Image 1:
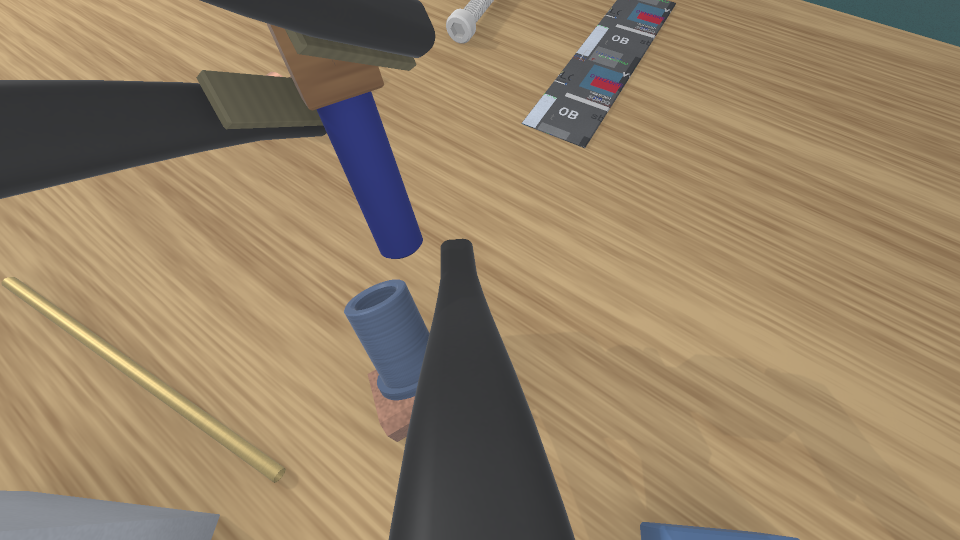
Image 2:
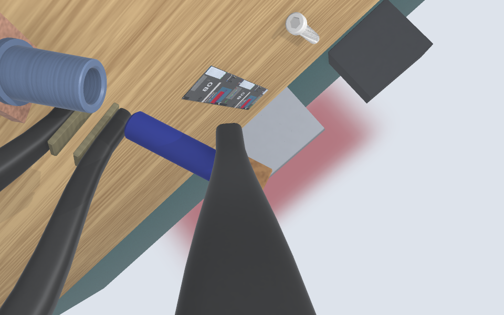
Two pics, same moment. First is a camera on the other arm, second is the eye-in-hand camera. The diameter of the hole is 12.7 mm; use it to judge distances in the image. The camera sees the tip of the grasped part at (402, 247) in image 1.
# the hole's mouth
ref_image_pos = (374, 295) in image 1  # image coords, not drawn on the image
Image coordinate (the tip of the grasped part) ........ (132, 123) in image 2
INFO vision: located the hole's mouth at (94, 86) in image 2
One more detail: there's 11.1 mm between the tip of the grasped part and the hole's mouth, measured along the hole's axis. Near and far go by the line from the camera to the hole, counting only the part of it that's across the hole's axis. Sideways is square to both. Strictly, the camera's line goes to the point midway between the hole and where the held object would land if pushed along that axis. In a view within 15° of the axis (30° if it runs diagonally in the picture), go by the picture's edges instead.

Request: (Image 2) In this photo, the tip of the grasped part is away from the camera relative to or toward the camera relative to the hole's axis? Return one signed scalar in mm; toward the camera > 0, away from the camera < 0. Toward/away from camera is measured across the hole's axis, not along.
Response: -9.1

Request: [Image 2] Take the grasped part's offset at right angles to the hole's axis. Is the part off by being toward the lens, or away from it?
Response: Away from the lens, 9.1 mm.

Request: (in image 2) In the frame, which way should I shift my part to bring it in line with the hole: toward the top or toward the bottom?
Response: top

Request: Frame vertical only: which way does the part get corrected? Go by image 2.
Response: Toward the top

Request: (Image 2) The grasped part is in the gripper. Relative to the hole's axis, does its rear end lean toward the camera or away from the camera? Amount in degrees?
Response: Toward, 4.9°

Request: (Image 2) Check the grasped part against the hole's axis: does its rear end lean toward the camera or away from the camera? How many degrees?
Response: Toward, 4.9°
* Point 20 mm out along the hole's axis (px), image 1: (341, 232)
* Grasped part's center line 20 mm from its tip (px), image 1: (375, 180)
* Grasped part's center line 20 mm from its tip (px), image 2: (178, 147)
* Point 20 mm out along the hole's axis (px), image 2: (151, 97)
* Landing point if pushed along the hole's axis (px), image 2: (102, 118)
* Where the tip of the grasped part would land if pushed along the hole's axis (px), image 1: (419, 283)

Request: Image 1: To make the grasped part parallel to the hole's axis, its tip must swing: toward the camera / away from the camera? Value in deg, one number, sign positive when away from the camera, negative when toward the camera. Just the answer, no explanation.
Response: -17.3

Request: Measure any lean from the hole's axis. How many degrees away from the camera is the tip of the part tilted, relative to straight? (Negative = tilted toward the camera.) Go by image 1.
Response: 17.3°
